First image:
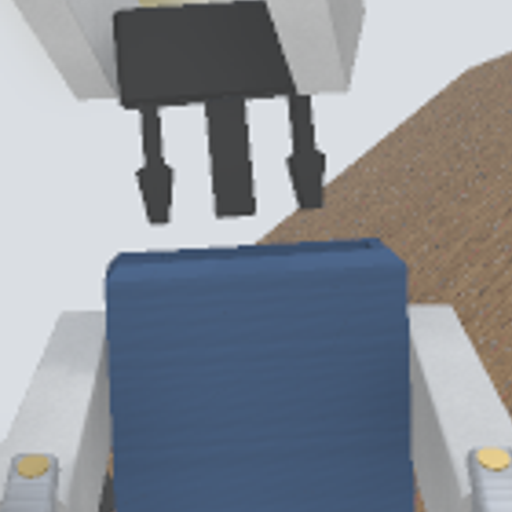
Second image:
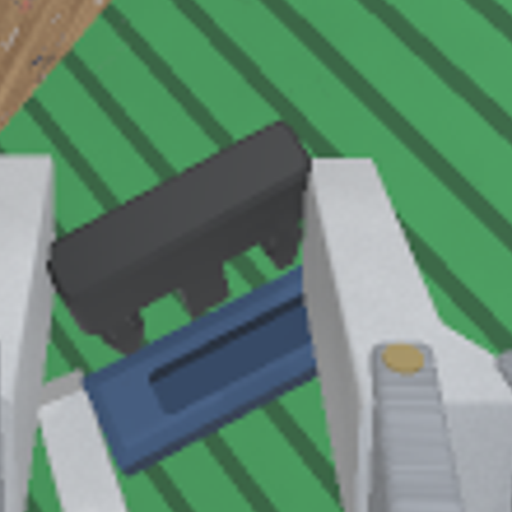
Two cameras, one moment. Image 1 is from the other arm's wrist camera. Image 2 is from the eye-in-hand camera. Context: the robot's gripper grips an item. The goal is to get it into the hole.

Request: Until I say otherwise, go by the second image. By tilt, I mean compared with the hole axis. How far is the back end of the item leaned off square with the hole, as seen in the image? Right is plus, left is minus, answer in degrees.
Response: -6°

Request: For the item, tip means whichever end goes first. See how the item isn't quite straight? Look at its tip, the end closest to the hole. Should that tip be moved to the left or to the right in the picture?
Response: Left

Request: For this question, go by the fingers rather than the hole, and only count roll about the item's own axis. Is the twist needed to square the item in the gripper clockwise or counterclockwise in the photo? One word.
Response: clockwise

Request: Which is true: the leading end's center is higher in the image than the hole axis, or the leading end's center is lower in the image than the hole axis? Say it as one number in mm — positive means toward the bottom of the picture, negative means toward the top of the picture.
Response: -8.1

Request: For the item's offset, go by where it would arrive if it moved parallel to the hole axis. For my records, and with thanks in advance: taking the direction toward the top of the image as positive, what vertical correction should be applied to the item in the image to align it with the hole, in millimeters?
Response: -8.1 mm

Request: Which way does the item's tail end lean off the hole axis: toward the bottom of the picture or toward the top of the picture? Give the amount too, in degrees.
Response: 8° up

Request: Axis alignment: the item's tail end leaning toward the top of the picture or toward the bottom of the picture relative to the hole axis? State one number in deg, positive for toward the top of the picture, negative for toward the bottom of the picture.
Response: 8

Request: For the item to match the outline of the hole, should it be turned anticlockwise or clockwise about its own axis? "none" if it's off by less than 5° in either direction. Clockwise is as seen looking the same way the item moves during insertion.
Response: none
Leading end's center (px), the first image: (235, 216)
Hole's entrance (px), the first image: (267, 250)
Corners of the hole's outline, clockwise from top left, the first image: (163, 252), (364, 240), (373, 248), (163, 261)
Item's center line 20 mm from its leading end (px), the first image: (226, 116)
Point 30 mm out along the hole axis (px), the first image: (260, 90)
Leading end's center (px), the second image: (202, 291)
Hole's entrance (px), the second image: (255, 343)
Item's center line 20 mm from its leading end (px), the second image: (192, 255)
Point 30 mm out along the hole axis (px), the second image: (268, 321)
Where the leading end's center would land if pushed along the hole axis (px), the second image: (201, 295)
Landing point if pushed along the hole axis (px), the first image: (236, 240)

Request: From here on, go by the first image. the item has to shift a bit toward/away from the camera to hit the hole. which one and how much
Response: toward, 10.7 mm

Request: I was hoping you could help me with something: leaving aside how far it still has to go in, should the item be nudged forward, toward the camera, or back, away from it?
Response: forward

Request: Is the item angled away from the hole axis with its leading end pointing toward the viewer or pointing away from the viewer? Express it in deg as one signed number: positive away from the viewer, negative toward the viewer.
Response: -9

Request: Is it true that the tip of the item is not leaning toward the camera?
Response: No
